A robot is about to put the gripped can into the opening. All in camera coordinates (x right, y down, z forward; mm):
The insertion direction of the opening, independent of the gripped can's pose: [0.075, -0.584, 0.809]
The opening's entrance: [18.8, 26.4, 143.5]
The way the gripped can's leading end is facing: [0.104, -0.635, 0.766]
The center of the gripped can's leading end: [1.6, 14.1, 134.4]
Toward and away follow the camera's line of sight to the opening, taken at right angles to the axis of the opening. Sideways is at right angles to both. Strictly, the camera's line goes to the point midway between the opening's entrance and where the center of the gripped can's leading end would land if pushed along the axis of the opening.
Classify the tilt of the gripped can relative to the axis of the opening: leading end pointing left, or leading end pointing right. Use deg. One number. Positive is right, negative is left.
+2
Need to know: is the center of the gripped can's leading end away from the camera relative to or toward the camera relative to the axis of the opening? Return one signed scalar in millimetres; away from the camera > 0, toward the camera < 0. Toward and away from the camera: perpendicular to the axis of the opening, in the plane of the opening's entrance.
-16
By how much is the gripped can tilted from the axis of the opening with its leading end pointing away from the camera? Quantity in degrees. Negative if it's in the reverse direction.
-4
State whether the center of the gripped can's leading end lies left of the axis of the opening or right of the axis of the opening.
left
